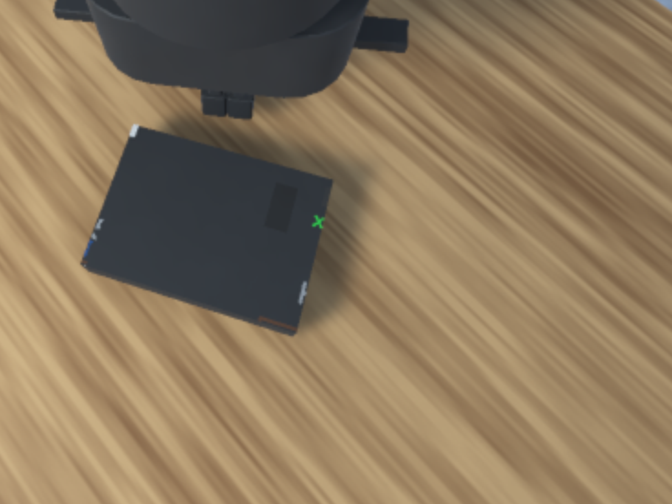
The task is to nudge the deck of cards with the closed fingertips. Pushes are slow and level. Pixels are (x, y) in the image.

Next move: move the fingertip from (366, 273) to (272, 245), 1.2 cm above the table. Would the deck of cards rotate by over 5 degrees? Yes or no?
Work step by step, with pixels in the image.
In the image, it goes mostly left.
The center of mass is at (209, 226).
The push's line passes through the center of mass.
Pushing left, through the center of mass, slides it with almost no turn.
Answer: No
